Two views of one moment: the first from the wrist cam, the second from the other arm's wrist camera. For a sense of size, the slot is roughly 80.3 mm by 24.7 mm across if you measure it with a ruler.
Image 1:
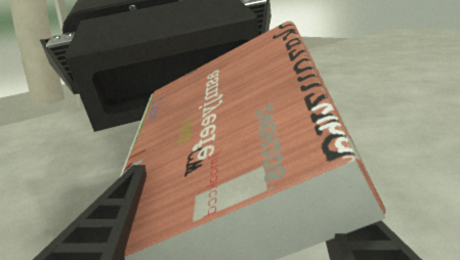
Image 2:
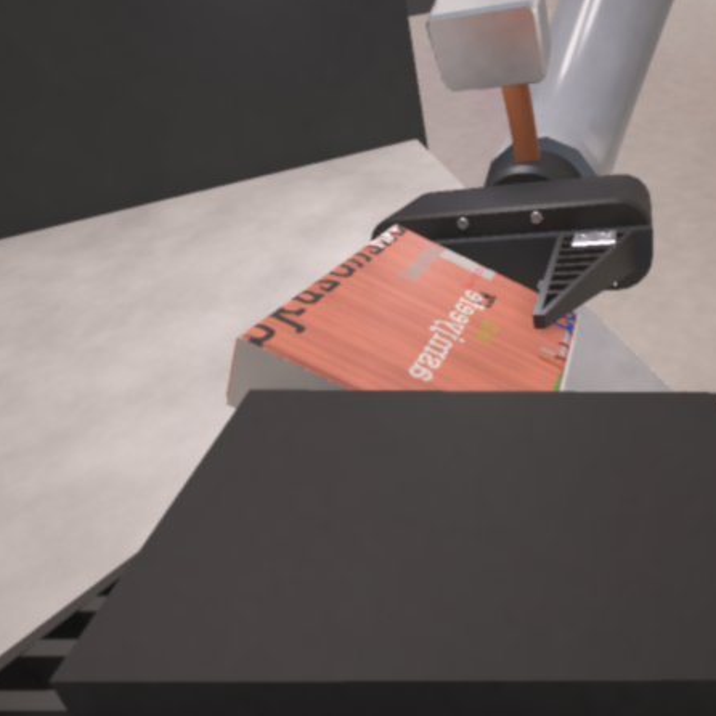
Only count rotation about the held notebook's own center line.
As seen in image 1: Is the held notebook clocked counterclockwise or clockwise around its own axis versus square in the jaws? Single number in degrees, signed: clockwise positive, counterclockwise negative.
-30
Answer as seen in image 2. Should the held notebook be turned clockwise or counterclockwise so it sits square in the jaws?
Counterclockwise
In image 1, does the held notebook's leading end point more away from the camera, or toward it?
Away
